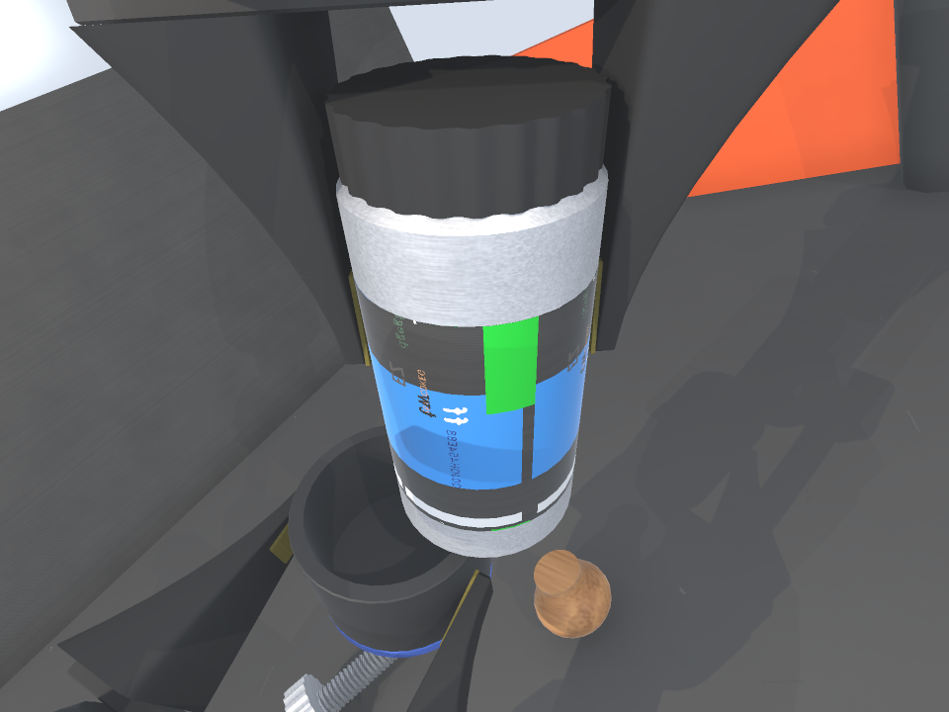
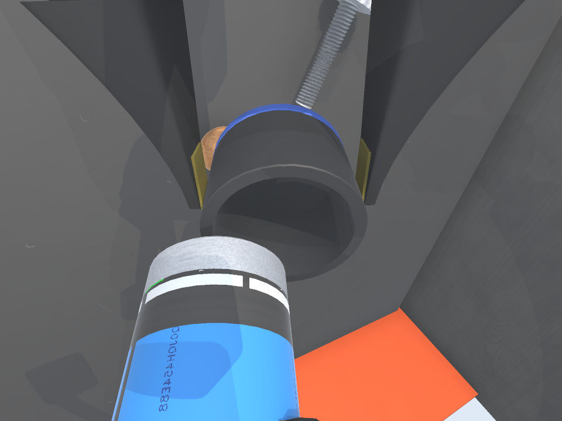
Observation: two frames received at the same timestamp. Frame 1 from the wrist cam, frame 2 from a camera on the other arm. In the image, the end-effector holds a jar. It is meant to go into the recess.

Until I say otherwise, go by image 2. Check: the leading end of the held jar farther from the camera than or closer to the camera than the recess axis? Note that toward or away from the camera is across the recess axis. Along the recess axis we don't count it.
Farther
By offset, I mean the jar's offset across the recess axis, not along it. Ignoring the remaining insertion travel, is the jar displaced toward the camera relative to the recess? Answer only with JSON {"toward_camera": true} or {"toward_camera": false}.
{"toward_camera": false}
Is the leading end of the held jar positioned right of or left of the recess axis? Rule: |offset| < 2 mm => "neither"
Left
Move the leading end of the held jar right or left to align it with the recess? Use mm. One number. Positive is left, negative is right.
-21.8
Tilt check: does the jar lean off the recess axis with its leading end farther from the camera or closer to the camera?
Closer
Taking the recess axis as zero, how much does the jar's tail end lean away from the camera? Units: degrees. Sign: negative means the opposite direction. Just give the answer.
4
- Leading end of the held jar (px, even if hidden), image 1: (485, 483)
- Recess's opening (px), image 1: (389, 501)
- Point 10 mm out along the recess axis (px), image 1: (383, 481)
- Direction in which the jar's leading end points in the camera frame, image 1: [0.04, 0.77, 0.64]
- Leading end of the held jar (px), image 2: (219, 273)
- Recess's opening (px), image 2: (284, 234)
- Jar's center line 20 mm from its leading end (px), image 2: (216, 328)
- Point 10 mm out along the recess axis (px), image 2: (286, 257)
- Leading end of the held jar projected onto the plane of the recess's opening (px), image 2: (220, 264)
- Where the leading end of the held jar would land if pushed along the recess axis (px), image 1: (486, 492)
